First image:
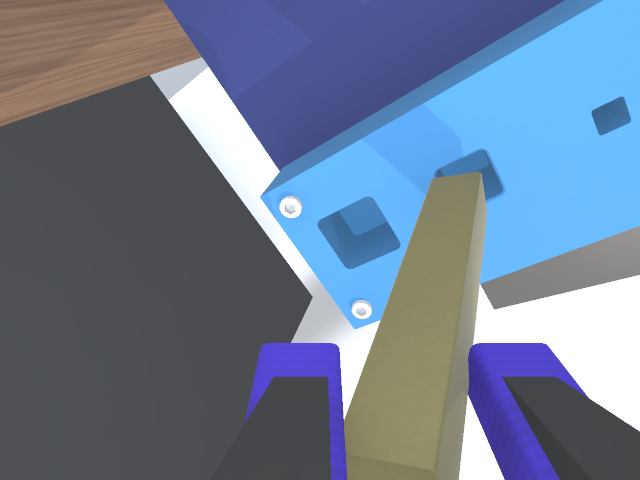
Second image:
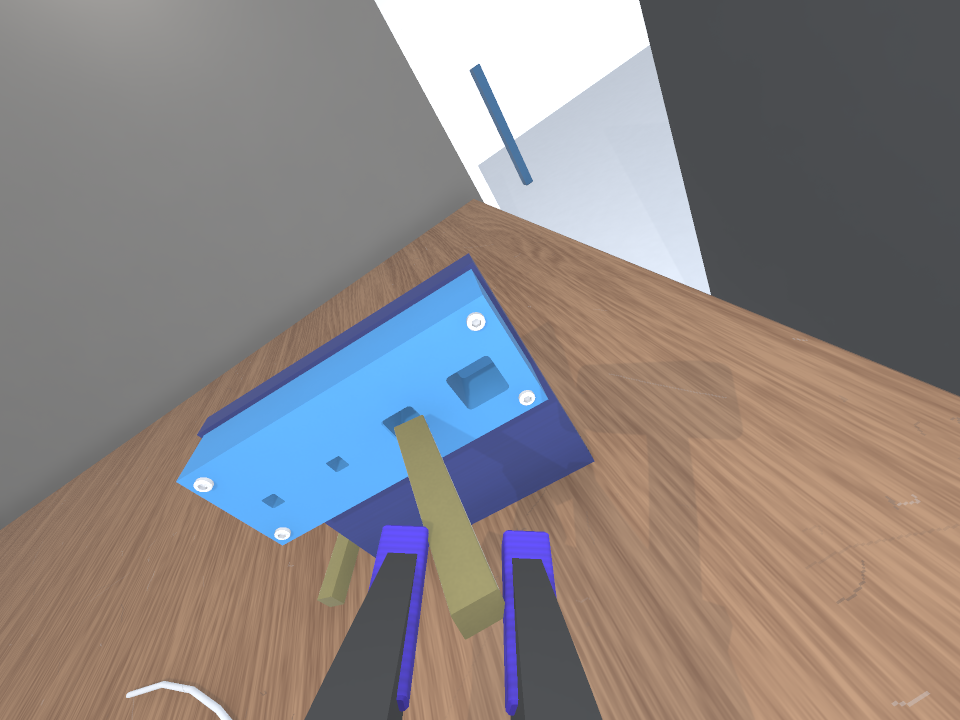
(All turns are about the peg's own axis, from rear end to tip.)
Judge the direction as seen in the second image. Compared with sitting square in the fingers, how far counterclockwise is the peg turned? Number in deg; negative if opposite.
19
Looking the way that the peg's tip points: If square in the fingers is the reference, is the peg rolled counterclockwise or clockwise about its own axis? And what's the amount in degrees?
Counterclockwise, 19°
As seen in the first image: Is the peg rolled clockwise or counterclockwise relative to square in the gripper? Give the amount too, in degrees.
Counterclockwise, 19°
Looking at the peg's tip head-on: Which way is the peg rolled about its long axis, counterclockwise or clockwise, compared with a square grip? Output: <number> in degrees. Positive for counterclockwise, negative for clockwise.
-19
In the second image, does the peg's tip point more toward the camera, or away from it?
Away
